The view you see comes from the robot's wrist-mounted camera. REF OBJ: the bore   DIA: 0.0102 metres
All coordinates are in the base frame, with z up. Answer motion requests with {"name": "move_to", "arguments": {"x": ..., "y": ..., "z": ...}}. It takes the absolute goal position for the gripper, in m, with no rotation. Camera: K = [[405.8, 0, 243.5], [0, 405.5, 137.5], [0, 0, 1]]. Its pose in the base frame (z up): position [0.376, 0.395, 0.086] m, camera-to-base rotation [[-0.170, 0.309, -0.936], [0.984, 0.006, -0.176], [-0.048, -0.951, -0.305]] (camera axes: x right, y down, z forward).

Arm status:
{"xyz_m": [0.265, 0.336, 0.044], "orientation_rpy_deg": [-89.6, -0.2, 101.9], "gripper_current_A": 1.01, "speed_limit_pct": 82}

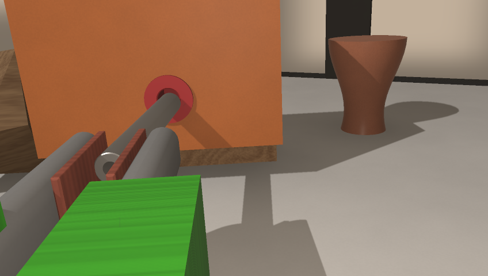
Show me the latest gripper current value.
1.01 A
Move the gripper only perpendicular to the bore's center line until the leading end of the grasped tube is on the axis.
{"name": "move_to", "arguments": {"x": 0.265, "y": 0.335, "z": 0.045}}
